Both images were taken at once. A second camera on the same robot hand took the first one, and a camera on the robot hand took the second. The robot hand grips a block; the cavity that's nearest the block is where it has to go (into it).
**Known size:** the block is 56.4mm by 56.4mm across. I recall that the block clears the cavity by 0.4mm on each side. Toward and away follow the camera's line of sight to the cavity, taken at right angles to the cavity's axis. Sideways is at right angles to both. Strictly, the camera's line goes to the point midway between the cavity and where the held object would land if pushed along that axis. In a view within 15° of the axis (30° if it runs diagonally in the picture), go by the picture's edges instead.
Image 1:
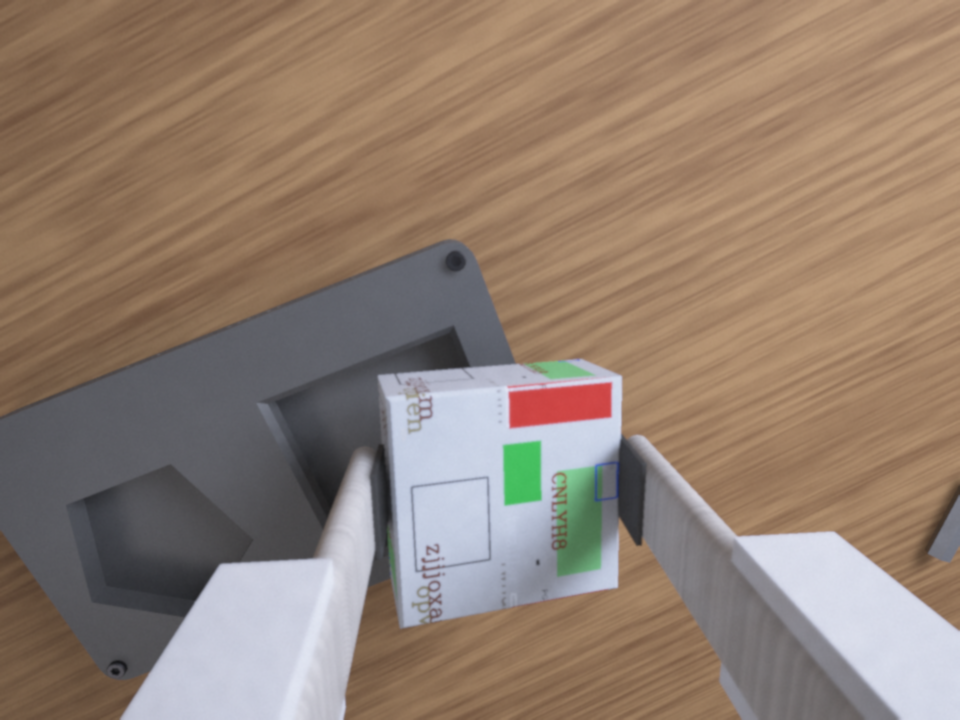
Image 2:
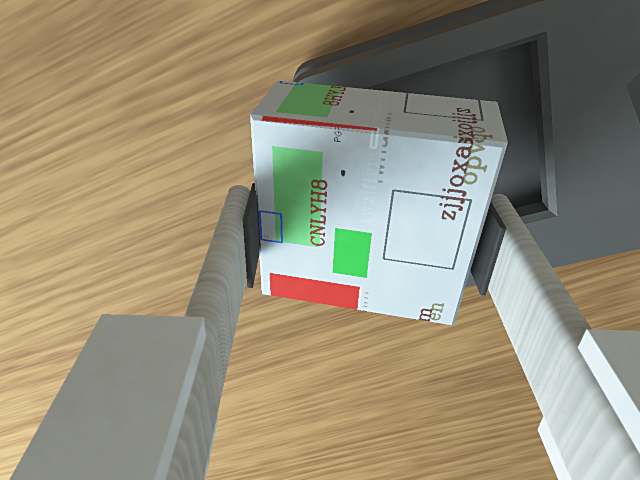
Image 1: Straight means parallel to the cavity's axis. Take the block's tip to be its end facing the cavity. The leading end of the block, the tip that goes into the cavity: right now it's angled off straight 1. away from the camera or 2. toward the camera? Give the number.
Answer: 1
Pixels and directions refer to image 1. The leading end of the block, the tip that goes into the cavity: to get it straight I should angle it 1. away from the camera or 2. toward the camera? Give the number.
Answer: 2
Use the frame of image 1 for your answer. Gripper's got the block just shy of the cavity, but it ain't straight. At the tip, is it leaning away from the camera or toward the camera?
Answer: Away
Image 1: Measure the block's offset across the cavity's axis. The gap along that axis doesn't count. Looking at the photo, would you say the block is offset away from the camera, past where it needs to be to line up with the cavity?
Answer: No
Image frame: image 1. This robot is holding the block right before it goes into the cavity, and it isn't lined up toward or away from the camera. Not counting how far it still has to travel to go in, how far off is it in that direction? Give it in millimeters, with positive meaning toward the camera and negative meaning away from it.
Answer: +2.2 mm
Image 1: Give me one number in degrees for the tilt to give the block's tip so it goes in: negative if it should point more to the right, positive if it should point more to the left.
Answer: -9.8°
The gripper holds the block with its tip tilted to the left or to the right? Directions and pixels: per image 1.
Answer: The tip is tilted to the left.
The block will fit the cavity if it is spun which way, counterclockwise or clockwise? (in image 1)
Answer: counterclockwise
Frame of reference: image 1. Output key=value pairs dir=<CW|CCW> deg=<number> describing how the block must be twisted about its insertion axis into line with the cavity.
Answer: dir=CCW deg=19.9
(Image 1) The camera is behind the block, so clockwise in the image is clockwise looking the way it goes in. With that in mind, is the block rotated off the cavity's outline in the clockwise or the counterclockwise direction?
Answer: It's rotated off in the clockwise direction.
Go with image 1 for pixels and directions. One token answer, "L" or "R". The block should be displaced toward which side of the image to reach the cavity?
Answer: L
